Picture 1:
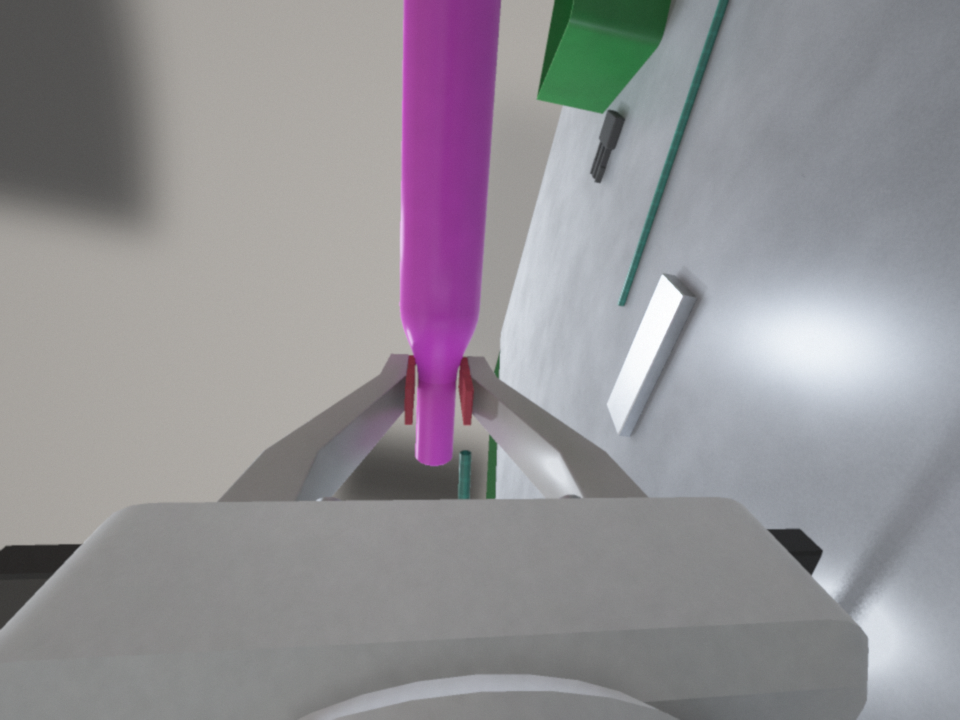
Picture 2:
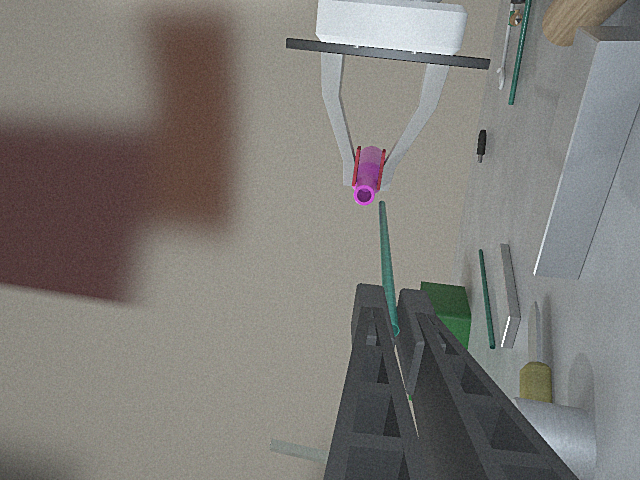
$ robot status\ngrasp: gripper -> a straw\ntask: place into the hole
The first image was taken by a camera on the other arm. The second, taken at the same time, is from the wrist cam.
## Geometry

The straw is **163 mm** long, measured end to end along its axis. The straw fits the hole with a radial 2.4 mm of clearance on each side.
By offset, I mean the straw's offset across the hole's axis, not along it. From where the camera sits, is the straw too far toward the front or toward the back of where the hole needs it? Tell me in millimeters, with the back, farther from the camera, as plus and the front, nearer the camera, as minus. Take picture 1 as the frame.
+5 mm

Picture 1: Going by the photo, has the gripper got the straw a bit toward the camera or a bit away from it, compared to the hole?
A bit away from the camera, 5 mm.

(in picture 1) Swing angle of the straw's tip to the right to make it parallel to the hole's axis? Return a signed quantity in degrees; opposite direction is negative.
1

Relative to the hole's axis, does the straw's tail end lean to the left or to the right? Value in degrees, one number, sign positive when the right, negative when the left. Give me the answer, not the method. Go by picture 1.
1

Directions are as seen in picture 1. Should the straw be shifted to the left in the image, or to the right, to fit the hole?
It should be shifted to the left.

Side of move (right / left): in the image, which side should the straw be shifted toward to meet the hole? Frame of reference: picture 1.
Left
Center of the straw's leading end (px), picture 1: (465, 452)
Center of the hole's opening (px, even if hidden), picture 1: (434, 456)
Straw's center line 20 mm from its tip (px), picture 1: (464, 498)
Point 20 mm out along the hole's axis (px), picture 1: (432, 502)
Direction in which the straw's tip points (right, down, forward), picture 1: [0.04, -0.96, -0.28]
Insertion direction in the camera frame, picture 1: [0.07, -0.95, -0.30]
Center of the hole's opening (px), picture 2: (364, 195)
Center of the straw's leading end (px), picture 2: (381, 204)
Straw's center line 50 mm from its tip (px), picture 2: (383, 225)
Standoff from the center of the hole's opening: 1 mm
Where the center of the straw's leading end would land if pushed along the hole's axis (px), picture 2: (381, 203)
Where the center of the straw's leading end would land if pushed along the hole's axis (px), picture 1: (465, 451)
